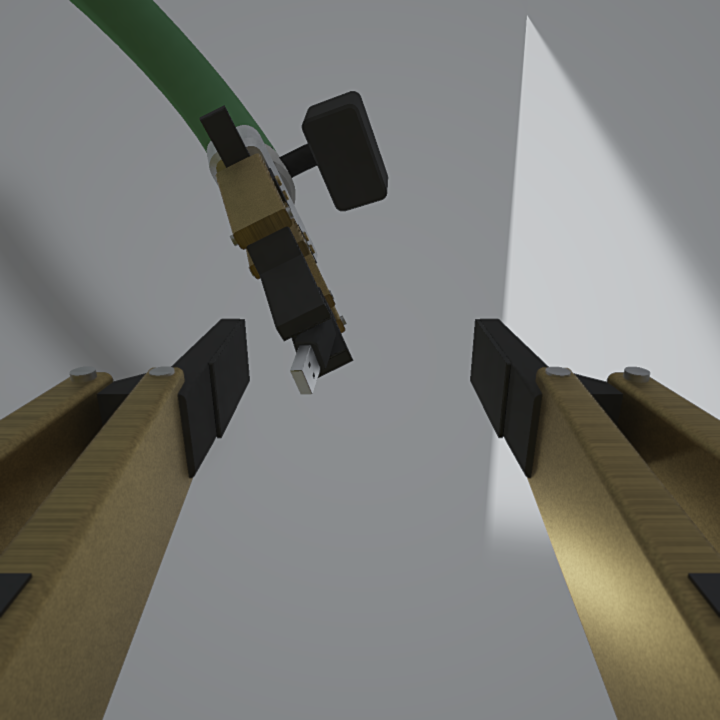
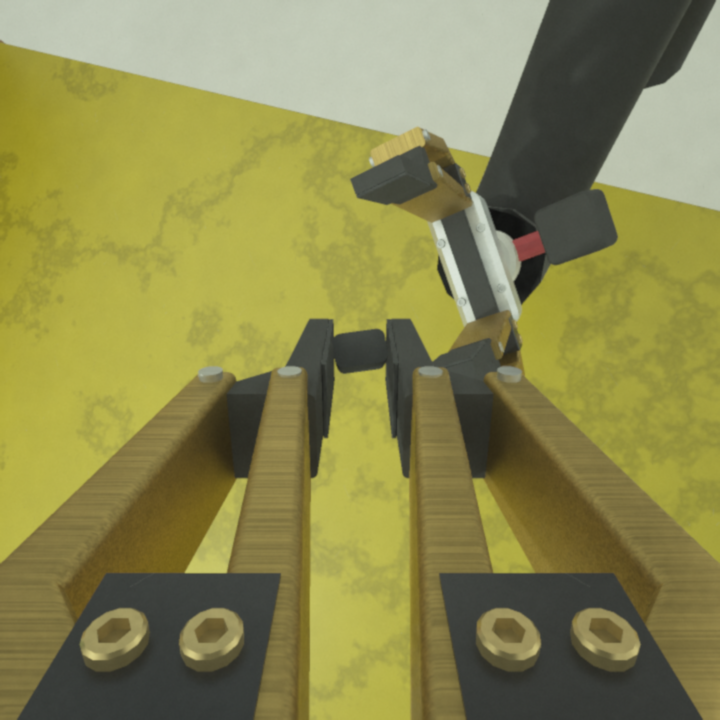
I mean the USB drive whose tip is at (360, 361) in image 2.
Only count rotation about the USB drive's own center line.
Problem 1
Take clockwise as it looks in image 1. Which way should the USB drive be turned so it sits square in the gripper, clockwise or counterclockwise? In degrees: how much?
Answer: Counterclockwise, 8°
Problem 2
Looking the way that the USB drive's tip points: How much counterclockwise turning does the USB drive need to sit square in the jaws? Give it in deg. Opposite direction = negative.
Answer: -8
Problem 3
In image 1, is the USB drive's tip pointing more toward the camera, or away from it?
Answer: Toward
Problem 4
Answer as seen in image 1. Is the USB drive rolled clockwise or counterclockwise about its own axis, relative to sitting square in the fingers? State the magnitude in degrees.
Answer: Clockwise, 8°
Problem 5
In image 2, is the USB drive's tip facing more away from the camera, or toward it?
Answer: Away
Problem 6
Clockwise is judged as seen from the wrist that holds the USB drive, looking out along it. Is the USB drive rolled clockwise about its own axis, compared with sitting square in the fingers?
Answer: No
